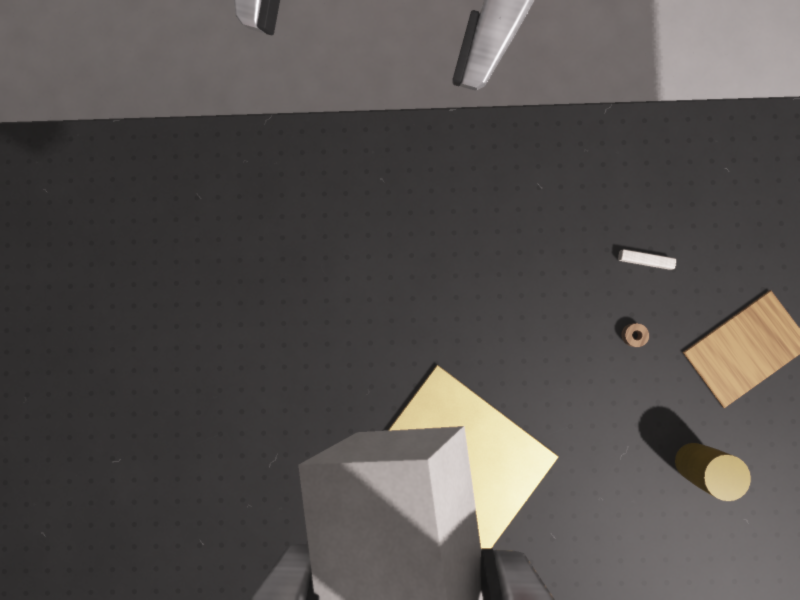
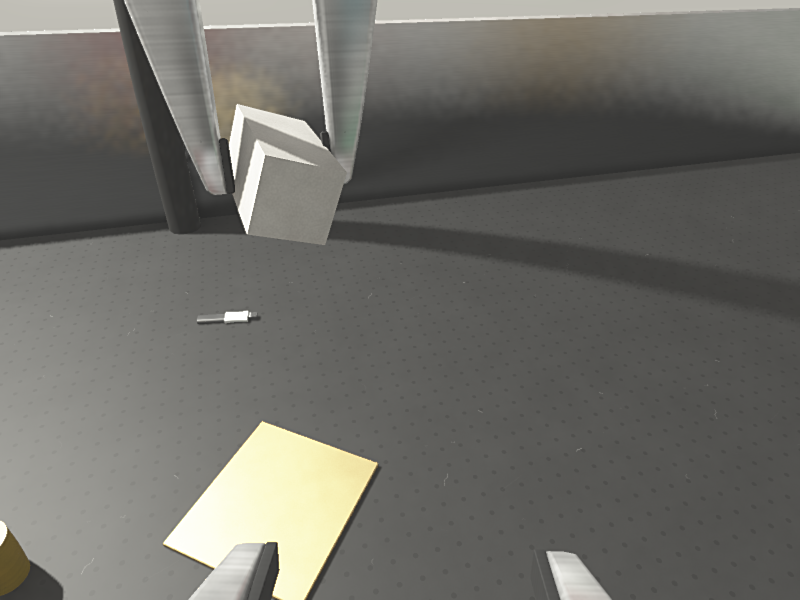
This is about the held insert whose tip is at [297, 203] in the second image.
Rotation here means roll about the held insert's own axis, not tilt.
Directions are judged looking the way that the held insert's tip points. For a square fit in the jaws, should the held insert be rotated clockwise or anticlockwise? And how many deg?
clockwise, 20.2 deg

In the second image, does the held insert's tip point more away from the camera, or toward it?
toward

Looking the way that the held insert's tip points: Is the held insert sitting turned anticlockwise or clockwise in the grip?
anticlockwise

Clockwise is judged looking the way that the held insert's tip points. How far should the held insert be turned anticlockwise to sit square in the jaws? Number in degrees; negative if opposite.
-20.2
